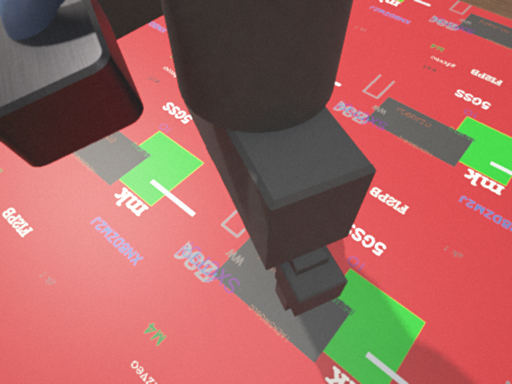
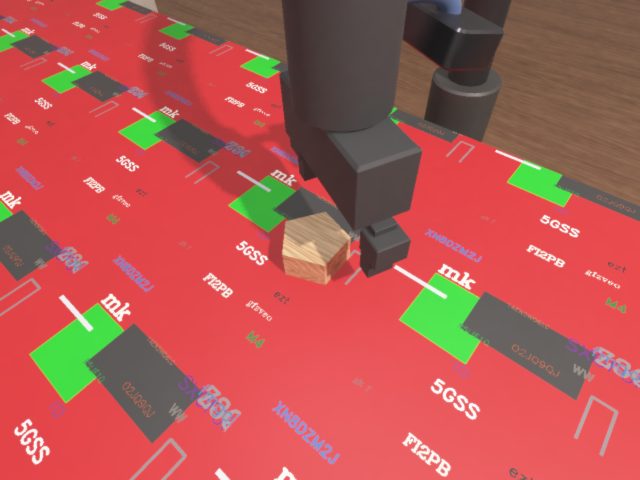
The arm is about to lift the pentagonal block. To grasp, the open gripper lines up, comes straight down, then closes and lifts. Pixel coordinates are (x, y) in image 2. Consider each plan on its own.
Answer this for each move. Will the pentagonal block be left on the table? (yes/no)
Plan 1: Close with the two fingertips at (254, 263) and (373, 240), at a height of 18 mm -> no
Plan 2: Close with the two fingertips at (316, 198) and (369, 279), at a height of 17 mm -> no
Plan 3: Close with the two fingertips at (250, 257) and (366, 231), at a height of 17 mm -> no
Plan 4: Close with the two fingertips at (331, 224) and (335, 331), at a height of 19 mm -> yes
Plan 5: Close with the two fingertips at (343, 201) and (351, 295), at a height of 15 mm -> yes
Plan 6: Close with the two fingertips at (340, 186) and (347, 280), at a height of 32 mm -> yes
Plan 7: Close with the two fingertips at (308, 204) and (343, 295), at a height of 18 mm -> no
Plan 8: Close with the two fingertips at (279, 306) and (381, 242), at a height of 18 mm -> yes
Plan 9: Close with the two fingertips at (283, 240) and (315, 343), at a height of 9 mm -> yes
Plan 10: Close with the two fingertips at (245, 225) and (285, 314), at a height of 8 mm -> yes
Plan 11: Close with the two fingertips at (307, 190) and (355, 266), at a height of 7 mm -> yes
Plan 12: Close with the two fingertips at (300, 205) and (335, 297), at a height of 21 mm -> no
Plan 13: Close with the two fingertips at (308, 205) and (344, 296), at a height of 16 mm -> no
